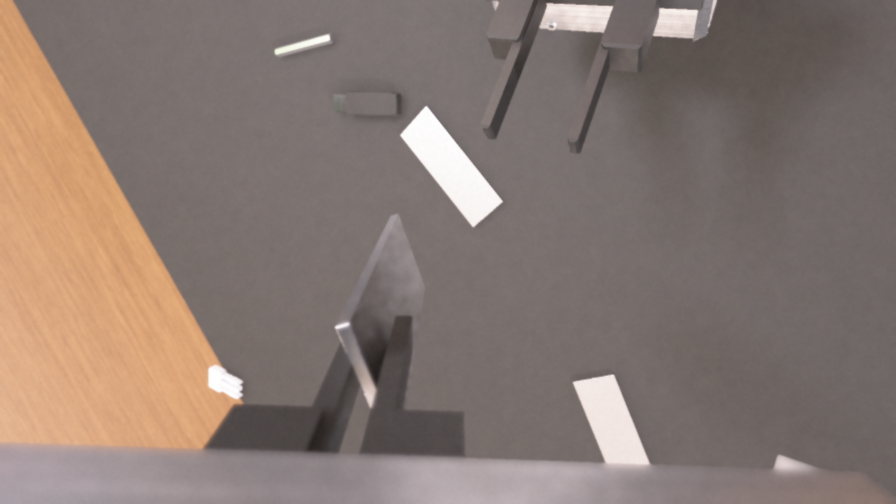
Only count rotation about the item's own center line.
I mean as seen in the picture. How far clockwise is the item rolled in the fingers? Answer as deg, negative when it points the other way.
-20

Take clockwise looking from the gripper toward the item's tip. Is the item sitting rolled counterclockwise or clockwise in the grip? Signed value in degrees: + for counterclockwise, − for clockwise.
20
